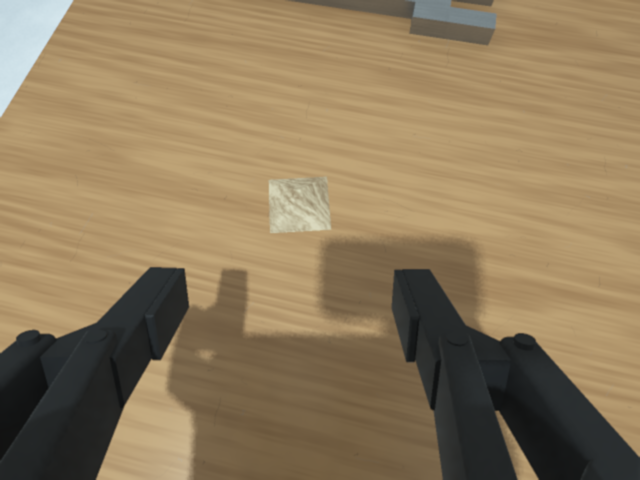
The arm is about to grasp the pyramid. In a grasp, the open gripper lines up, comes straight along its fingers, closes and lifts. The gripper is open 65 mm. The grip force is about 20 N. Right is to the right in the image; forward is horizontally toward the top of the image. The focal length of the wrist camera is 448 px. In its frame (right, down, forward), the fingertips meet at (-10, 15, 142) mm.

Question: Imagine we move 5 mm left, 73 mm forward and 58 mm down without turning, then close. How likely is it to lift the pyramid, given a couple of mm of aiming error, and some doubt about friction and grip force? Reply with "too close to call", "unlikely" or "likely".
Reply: unlikely

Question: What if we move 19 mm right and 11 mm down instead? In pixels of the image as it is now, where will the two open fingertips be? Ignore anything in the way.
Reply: (251, 296) and (442, 298)

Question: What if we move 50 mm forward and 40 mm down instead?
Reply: (225, 204) and (372, 205)
